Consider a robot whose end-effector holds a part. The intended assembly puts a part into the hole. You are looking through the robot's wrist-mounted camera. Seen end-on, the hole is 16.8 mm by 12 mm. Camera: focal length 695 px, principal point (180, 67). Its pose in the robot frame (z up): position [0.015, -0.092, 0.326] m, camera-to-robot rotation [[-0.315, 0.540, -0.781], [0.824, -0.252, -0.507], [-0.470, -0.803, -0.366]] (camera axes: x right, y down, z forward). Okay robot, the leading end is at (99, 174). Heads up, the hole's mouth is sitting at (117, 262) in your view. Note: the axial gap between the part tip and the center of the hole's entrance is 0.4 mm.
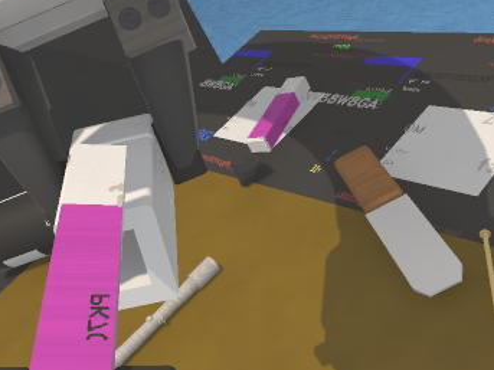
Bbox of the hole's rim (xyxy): [83, 229, 151, 294]
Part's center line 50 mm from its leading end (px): (76, 362)
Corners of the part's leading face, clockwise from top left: (76, 144), (123, 146), (121, 201), (76, 200)
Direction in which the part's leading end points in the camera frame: [-0.03, -0.45, 0.89]
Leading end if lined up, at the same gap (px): (117, 263)
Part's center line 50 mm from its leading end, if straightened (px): (77, 353)
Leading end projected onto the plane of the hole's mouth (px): (99, 172)
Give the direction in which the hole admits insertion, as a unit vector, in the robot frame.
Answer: [-0.92, -0.39, 0.02]
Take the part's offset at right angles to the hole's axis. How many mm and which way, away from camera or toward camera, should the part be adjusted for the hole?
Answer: 24.4 mm away from the camera.
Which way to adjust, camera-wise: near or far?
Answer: Far.
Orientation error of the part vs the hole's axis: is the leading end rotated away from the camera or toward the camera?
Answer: Toward
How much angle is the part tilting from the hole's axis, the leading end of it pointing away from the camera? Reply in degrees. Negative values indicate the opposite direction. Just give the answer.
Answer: -2.2
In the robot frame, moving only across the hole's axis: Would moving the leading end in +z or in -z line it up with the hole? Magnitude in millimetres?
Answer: -z, 23.4 mm
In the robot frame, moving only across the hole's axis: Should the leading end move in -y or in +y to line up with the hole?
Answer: -y
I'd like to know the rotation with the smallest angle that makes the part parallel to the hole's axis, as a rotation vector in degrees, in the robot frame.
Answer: [1, -2, 1]
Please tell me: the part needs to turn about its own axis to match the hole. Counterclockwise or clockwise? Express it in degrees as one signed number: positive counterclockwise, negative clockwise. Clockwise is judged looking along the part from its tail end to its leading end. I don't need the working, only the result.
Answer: 16.7
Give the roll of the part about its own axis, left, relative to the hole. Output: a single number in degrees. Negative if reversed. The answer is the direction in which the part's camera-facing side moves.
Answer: -16.7
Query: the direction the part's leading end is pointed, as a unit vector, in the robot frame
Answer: [-0.93, -0.37, 0.05]
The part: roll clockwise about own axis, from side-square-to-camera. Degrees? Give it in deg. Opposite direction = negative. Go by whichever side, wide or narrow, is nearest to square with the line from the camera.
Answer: -5.2
